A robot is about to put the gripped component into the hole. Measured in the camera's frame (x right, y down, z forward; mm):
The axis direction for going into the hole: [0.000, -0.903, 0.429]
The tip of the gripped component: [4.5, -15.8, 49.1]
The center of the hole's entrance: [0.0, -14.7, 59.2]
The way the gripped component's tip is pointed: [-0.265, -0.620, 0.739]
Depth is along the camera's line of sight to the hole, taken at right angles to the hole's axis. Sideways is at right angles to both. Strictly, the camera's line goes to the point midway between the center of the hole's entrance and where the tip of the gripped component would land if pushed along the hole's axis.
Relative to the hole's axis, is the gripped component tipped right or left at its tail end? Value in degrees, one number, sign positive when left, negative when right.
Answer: -17
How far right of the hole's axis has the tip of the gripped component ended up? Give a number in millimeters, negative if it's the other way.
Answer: 5.0
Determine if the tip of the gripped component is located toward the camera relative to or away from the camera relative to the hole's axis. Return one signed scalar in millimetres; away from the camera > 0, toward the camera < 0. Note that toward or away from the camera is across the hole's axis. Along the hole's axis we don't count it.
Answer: -9.3
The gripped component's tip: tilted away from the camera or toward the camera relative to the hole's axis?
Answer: away
